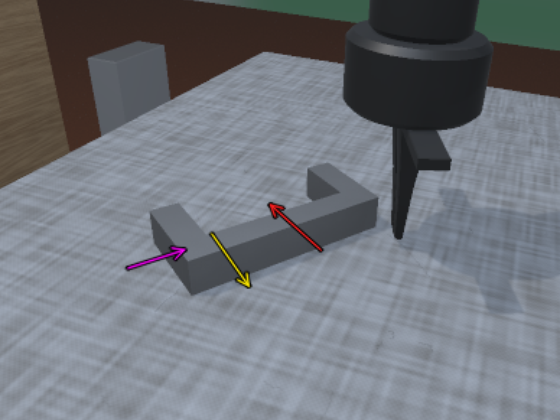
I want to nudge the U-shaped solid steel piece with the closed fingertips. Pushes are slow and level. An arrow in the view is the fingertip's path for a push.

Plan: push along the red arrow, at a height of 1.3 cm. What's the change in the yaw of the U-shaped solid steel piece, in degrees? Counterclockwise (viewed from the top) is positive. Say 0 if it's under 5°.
33
